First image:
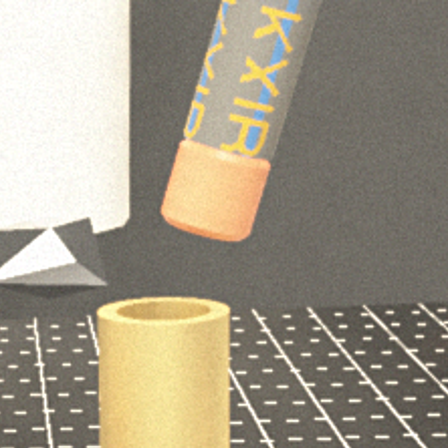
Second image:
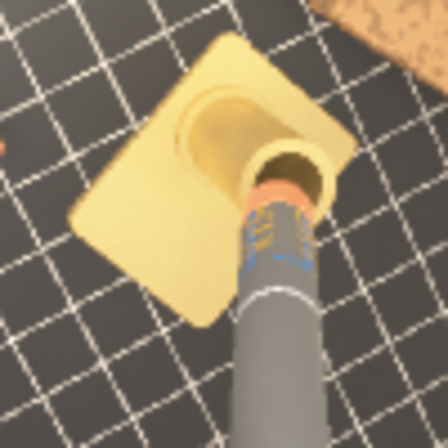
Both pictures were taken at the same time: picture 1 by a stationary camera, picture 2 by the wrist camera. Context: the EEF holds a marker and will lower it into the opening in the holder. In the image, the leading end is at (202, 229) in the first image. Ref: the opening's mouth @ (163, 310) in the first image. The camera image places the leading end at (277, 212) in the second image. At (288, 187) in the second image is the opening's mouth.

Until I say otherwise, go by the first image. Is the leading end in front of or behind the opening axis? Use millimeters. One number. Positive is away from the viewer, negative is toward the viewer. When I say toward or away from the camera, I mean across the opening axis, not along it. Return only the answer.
0
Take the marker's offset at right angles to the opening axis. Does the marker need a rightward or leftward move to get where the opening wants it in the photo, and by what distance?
Leftward, 5 mm
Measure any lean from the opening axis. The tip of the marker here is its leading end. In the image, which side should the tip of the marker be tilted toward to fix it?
Right
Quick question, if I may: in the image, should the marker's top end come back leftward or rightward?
It should come back 16° leftward.
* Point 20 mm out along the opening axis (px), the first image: (162, 167)
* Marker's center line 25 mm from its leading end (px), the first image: (256, 49)
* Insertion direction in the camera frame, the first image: [0.05, 0.96, 0.29]
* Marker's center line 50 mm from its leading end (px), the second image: (278, 334)
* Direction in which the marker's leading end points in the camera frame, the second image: [0.00, -0.27, 0.96]
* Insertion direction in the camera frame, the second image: [-0.27, -0.17, 0.95]
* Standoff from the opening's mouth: 11 mm
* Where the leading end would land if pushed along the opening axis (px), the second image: (260, 197)
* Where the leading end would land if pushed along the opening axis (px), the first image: (203, 310)
